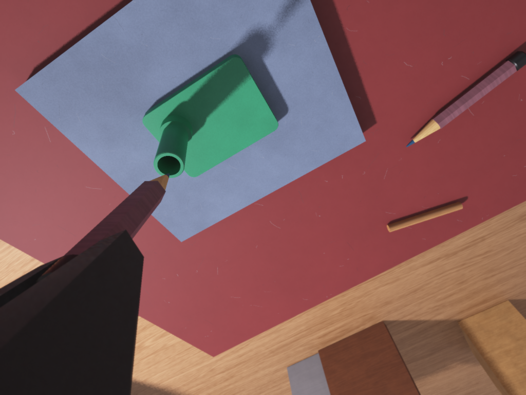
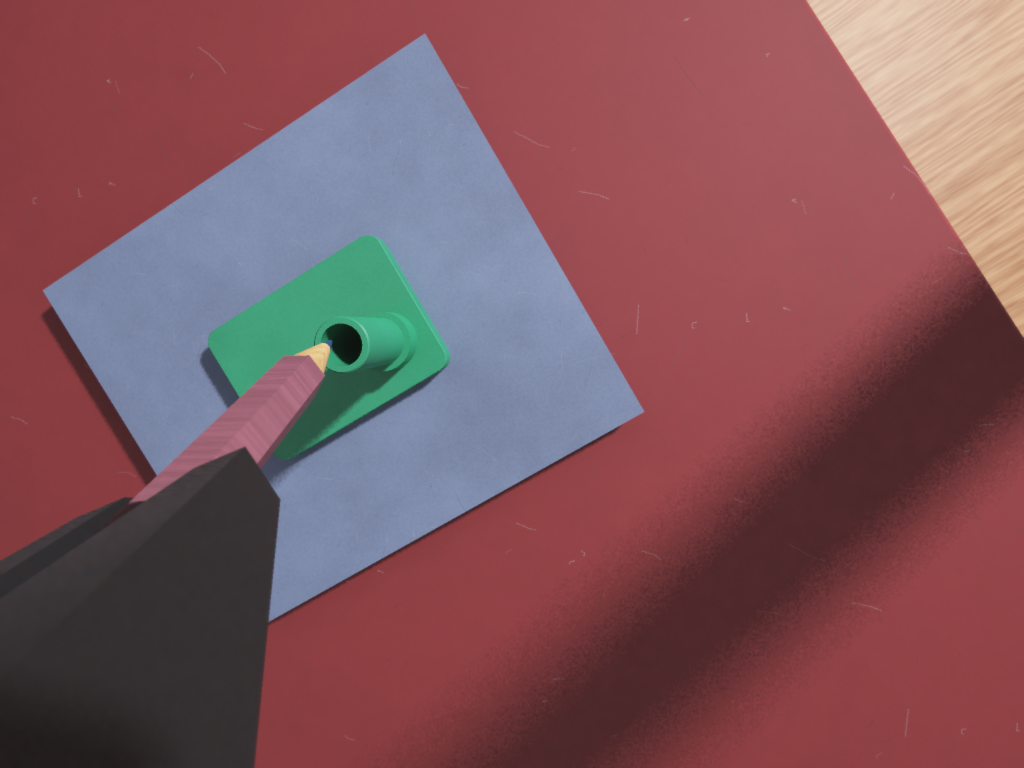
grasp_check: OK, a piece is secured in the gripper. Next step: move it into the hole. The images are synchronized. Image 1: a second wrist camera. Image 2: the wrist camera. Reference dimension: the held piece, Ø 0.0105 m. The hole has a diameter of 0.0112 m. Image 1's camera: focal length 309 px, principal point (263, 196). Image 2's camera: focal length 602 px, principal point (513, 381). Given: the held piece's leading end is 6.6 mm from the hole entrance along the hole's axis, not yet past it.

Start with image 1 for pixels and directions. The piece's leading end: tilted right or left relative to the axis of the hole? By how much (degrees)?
right, 11 degrees

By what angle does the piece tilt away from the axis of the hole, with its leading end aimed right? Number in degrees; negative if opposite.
+11

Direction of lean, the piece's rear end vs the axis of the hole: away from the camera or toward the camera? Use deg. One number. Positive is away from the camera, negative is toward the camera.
-13

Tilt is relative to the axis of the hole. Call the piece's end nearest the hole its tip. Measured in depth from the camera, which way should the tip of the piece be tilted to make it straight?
Toward the camera
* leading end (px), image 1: (168, 174)
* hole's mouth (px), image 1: (169, 165)
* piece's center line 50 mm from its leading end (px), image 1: (129, 217)
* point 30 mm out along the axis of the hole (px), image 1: (161, 201)
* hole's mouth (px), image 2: (341, 344)
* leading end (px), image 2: (330, 341)
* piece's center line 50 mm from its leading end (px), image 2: (255, 426)
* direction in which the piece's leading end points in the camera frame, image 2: [-0.03, -0.35, 0.94]
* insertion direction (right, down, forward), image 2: [0.08, -0.09, 0.99]
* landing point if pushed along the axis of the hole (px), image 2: (339, 341)
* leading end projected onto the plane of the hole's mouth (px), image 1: (170, 167)

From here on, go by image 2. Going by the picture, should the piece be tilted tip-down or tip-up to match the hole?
tip-down
